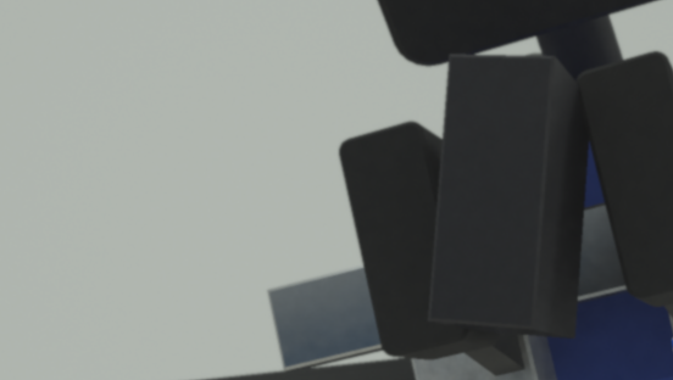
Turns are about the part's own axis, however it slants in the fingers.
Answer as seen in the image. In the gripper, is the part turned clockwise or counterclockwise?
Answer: clockwise
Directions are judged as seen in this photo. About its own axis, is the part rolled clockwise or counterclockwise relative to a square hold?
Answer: clockwise
